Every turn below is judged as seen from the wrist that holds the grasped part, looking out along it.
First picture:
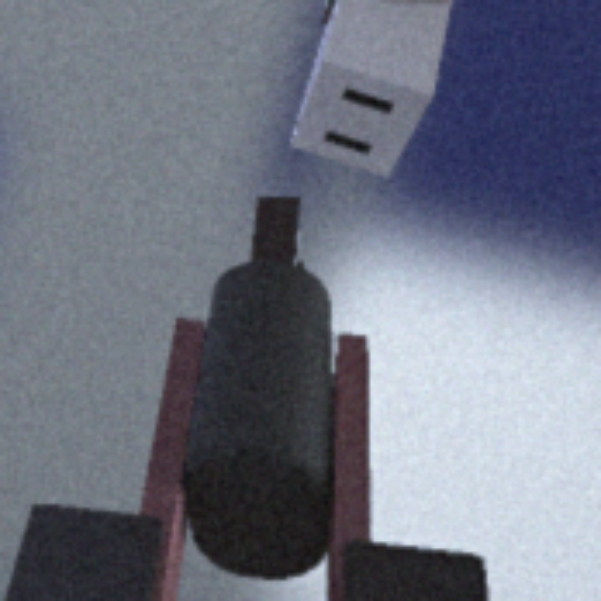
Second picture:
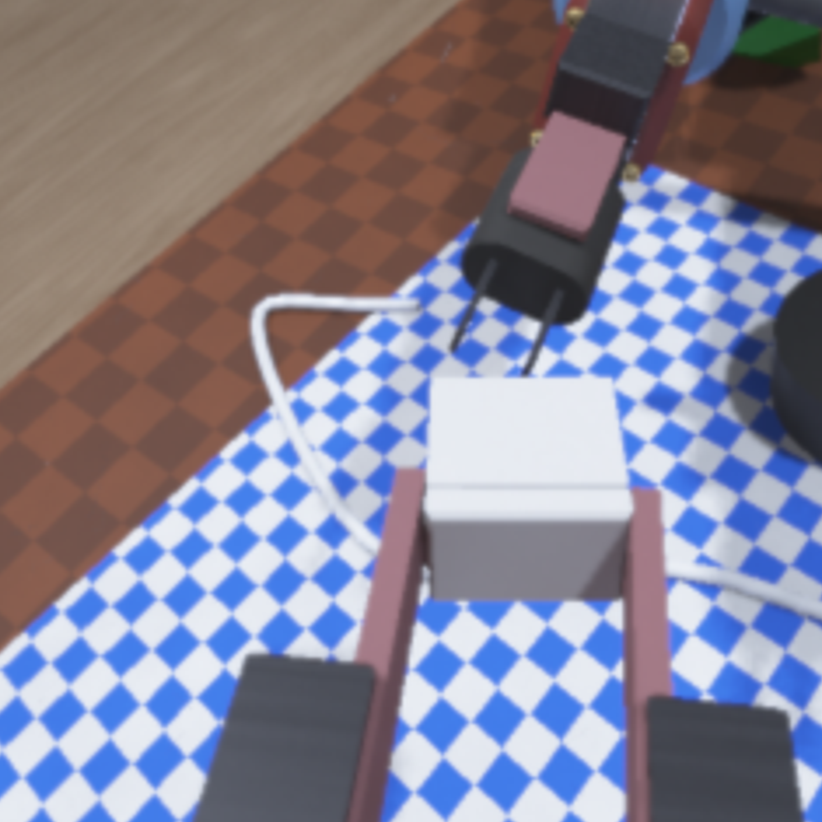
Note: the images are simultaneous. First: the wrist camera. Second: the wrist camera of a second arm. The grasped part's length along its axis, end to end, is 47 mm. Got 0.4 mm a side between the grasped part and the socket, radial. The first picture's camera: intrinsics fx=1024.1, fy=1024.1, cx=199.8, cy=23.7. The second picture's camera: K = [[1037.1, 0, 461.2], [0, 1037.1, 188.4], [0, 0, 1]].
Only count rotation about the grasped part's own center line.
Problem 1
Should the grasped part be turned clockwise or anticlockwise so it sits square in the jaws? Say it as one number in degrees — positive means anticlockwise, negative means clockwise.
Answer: -5
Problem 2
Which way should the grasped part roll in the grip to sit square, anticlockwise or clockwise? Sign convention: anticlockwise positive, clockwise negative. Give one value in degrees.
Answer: -5
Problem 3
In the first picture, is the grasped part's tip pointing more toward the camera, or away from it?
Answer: away
